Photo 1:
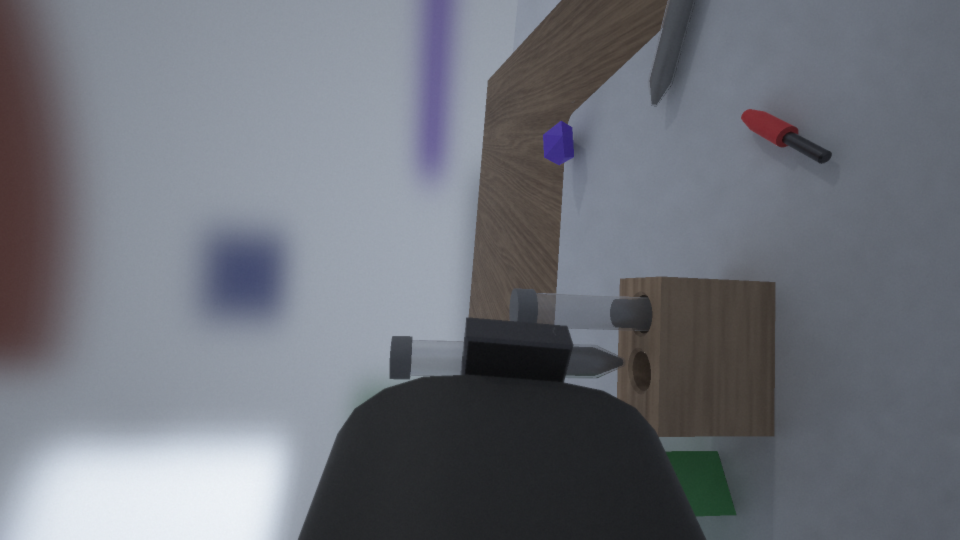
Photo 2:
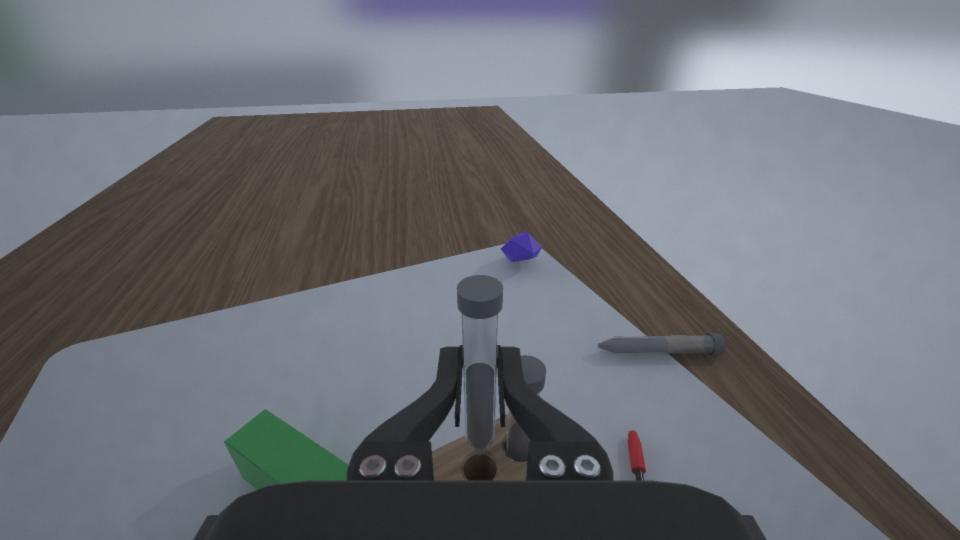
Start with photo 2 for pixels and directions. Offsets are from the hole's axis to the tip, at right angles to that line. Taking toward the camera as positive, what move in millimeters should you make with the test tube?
5 mm

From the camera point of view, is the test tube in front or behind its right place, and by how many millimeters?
Behind, 5 mm

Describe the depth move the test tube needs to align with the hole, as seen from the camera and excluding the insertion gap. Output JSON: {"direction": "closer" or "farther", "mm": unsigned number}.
{"direction": "closer", "mm": 5}
